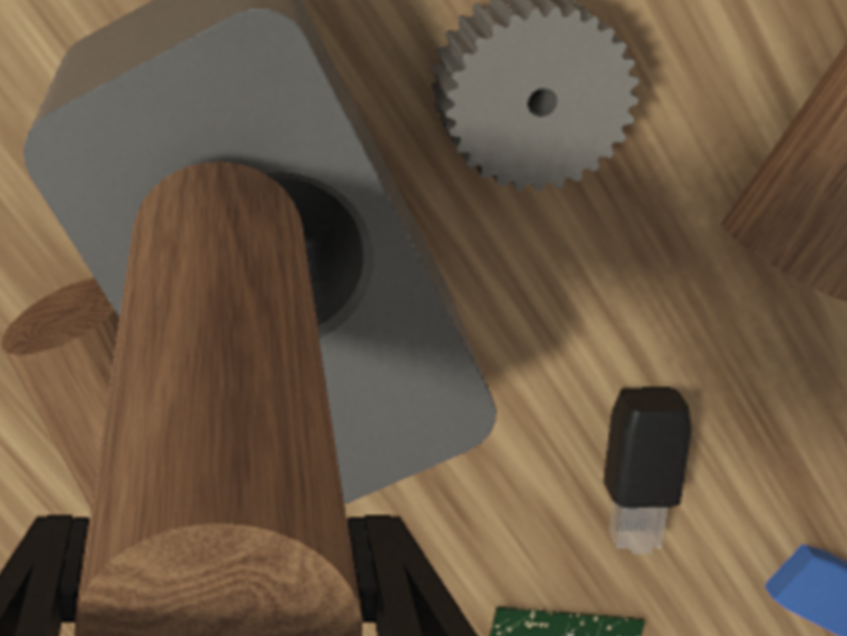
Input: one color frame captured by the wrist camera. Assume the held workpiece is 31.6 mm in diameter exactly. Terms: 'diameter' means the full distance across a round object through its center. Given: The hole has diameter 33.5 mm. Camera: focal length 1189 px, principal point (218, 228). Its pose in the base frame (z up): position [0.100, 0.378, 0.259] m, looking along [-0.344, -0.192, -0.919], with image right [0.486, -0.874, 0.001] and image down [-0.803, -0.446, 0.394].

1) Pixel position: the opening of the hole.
(276, 263)
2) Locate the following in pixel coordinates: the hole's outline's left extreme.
(188, 268)
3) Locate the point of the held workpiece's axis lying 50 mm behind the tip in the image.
(218, 390)
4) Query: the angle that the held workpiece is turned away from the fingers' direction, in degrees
4°
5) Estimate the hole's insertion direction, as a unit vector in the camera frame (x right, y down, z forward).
[0.00, -0.39, 0.92]
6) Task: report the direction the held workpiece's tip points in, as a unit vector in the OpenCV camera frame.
[0.00, -0.43, 0.90]
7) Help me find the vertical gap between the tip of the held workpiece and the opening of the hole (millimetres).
3.5 mm
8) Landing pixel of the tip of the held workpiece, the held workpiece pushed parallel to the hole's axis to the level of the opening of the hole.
(217, 233)
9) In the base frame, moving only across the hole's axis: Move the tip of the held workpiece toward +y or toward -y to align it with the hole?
-y
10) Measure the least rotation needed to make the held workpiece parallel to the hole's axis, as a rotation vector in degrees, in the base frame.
[-1, 2, 0]
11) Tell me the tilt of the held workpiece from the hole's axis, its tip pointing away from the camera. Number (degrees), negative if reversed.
-2
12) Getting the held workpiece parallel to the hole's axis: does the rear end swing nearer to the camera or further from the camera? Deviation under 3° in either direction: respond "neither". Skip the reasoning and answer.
neither
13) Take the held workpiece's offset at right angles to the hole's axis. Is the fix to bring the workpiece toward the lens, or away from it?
Away from the lens, 6.9 mm.
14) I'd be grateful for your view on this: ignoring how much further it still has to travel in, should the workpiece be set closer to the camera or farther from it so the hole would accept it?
farther
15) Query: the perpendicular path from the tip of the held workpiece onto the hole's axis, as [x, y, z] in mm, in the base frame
[0.0, -12.8, 0.0]
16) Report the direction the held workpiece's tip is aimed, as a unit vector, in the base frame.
[0.03, 0.02, -1.00]
